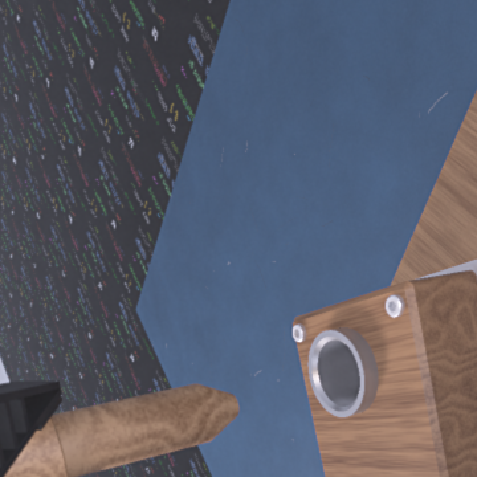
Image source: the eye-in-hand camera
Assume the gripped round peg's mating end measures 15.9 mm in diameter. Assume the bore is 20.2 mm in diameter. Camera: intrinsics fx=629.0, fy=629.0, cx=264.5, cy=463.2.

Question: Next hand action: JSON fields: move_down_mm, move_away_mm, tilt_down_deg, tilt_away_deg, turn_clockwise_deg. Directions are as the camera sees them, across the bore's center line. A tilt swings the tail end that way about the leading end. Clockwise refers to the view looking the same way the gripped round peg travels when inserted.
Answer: {"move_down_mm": -1.2, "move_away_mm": -1.1, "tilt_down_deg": 1, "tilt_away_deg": -2, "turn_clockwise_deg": 0}
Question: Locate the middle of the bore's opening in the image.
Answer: (334, 374)
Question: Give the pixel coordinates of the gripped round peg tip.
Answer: (233, 405)
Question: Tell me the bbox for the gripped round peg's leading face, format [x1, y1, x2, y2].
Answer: [227, 393, 239, 416]
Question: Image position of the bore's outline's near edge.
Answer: (355, 369)
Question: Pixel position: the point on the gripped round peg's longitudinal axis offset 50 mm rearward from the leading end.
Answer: (48, 450)
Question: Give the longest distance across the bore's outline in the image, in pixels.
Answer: 68 px
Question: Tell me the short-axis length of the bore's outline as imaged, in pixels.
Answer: 41 px
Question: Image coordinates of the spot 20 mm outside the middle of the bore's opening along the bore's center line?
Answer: (279, 388)
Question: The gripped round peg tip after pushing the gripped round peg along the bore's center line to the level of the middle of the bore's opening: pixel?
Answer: (333, 379)
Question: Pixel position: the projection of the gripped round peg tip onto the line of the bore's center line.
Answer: (234, 400)
